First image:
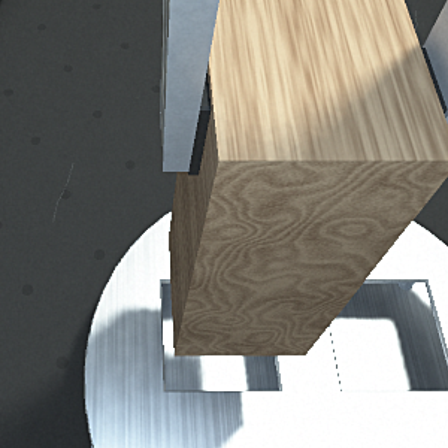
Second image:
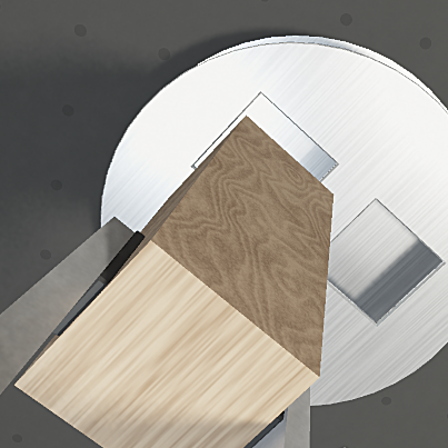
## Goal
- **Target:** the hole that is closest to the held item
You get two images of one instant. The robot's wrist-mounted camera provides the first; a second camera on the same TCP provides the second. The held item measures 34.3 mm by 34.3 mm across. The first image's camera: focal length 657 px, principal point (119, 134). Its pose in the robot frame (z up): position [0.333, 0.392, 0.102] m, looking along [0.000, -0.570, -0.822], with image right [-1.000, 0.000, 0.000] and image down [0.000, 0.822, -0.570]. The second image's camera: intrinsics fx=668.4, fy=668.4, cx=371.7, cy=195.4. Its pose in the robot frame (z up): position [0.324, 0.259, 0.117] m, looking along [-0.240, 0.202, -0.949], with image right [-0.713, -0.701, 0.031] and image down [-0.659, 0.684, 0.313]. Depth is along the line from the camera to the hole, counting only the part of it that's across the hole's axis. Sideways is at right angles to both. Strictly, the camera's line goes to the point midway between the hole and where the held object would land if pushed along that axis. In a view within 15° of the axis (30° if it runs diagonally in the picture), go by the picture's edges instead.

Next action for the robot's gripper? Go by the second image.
It's lined up and straight, so slide it straight in.
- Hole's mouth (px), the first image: (218, 332)
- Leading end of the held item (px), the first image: (233, 293)
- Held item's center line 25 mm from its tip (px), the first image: (247, 255)
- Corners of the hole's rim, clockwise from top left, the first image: (161, 280), (265, 280), (280, 389), (165, 389)
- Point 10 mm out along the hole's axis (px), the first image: (222, 322)
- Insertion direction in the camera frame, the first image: [0.00, 0.57, 0.82]
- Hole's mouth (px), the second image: (265, 165)
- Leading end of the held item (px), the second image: (251, 195)
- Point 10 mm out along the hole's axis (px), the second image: (261, 173)
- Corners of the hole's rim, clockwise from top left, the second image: (260, 93), (336, 164), (269, 232), (193, 166)
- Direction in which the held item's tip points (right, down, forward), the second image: [-0.03, -0.31, 0.95]
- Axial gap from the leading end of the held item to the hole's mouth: 33.6 mm
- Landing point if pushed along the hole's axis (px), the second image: (265, 165)
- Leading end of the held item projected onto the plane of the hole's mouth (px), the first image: (218, 332)
